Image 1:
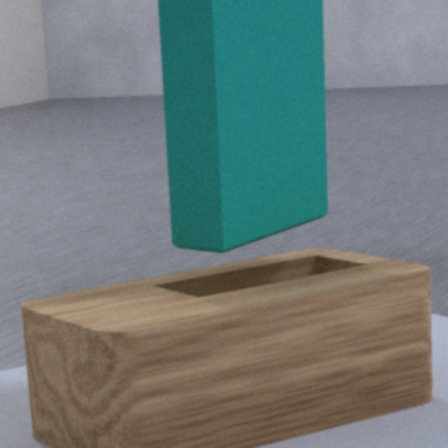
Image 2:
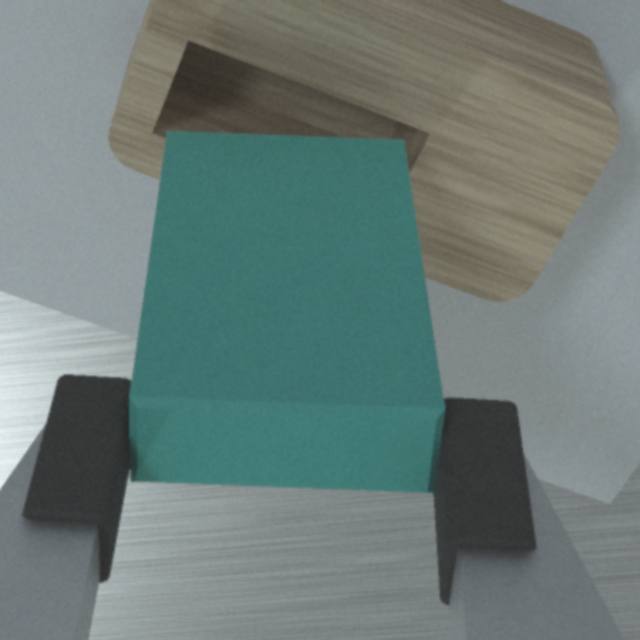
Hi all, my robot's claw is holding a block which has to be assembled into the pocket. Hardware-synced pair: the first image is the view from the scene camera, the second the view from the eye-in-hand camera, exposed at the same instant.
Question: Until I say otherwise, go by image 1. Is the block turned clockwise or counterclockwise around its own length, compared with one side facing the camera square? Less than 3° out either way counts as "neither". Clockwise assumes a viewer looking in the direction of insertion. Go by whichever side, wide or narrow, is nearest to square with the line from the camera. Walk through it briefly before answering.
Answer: Across its tip, its midline runs from [231, 230] to [274, 234]
Square to the camera, that would run from [226, 233] to [279, 231]
So it's rolled about 36° clockwise
Final answer: Clockwise

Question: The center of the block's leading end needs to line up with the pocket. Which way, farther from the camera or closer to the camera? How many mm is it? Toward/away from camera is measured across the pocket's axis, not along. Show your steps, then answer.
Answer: Image 1: tip at [252, 232], pocket at [260, 275]
Image 2: tip at [283, 169], pocket at [290, 133]
Let g be the gap along the axis, d the offset away from image 1's camera, and s the offset to the right in image 1
s ≈ -1.3 mm
In image 1 it looks 8.8 mm out along the axis: 0.98 g + 0.19 d = 8.8
In image 2 it looks -0.7 mm across the axis (right is positive): -0.8 d - 0.6 s = -0.7
Solving: g = 8.6 mm, d = 1.8 mm
Final answer: Closer, 1.8 mm

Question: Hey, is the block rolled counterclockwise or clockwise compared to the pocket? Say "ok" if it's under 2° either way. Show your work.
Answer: Across its tip, its midline runs from [231, 230] to [274, 234]
Matched to the pocket, that would run from [237, 228] to [268, 236]
So it's rolled about 19° counterclockwise
Final answer: Counterclockwise

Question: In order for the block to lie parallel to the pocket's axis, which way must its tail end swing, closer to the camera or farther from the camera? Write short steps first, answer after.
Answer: If it were straight, the block would be seen about 81° from end-on
It's seen about 78° from end-on
Its tail end leans 81 - 78 = 3° closer to the camera, so its tip points farther from the camera
Final answer: Farther

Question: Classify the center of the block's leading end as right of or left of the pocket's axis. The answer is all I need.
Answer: Left

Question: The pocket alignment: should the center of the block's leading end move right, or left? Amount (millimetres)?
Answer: Right, 1.3 mm
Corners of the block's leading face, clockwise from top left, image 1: [179, 248], [279, 213], [321, 217], [222, 253]
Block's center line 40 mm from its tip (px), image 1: [244, 33]
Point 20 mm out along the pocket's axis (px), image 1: [256, 178]
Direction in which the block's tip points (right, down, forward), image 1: [0.07, 0.95, 0.31]
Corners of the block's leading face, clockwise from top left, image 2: [173, 134], [396, 142], [390, 204], [172, 195]
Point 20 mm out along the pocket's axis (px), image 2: [285, 193]
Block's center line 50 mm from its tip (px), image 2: [284, 337]
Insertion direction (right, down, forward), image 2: [0.07, -0.61, 0.79]
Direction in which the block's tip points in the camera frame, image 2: [0.03, -0.58, 0.81]
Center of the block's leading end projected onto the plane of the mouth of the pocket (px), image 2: [285, 144]
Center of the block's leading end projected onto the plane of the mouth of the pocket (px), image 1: [254, 273]
